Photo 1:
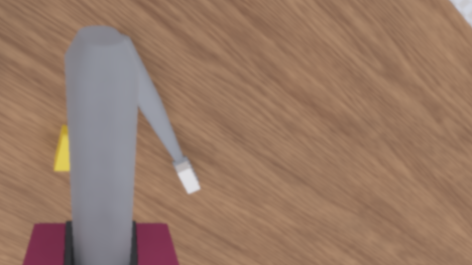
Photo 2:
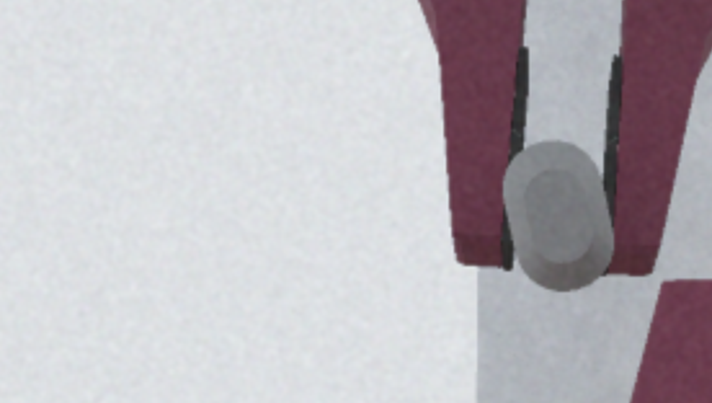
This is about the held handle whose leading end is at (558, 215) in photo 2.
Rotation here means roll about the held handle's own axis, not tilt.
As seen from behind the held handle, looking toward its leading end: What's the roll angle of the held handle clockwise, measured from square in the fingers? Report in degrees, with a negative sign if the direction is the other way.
16
